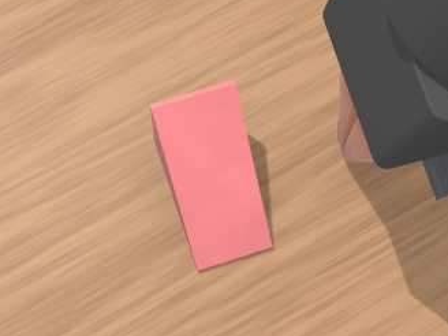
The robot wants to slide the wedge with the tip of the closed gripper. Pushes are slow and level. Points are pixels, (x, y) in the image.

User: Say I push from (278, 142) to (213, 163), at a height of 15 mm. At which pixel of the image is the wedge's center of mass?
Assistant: (206, 164)

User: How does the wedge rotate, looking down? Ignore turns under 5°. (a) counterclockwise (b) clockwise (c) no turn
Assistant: c
